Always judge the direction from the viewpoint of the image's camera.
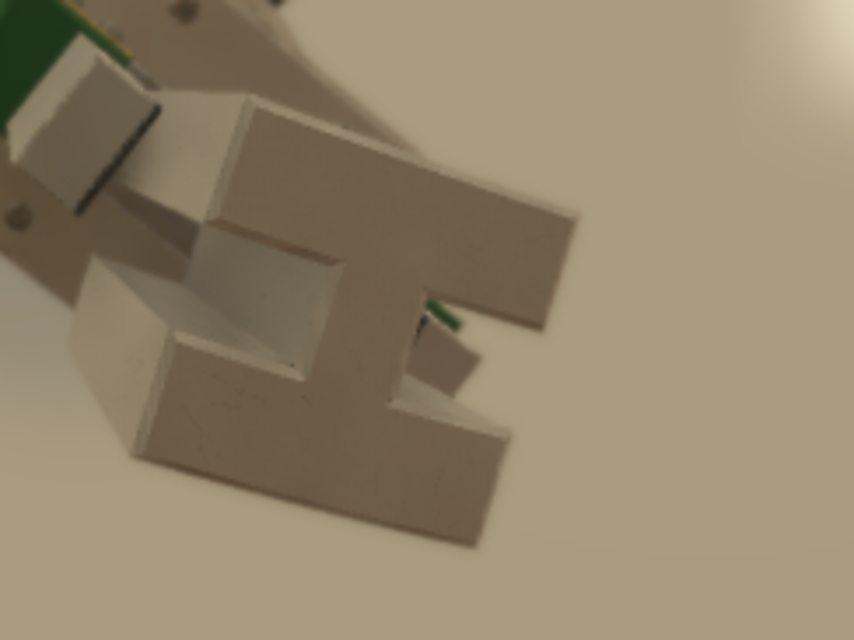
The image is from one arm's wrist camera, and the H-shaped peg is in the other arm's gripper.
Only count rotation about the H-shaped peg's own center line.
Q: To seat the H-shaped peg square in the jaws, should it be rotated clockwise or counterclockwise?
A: Clockwise
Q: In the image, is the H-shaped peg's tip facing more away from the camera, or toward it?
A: Toward
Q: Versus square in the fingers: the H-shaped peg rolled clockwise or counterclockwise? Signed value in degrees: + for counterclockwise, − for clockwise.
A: 18.5
